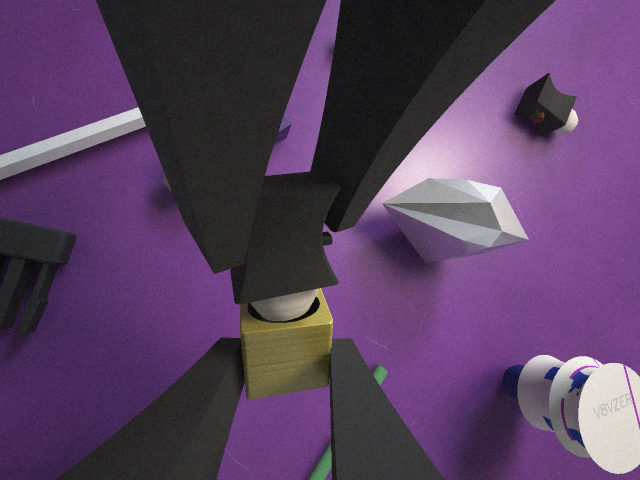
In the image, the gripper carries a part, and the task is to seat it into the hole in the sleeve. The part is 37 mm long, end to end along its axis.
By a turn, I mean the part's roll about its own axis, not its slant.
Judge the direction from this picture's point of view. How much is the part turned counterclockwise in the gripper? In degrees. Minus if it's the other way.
-21
